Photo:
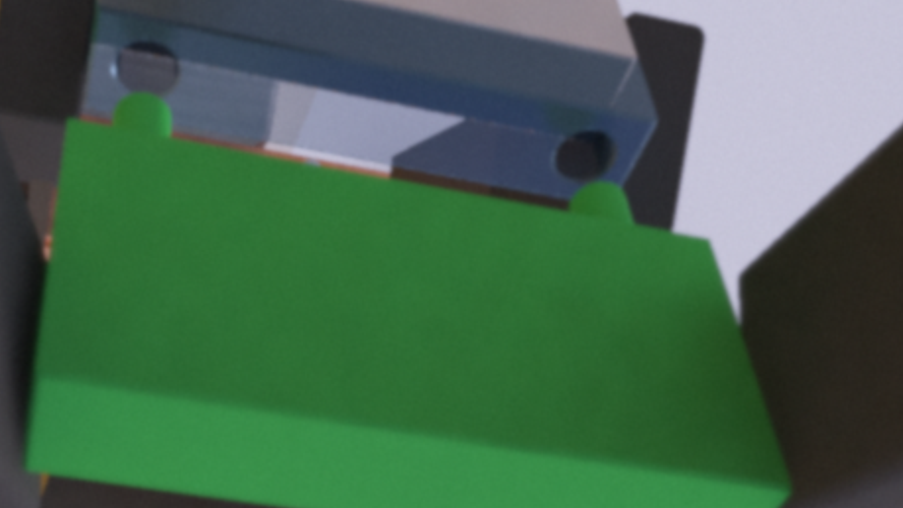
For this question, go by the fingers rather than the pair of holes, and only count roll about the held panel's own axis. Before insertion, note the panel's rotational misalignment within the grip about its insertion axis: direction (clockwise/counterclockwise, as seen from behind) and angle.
Clockwise, 12°
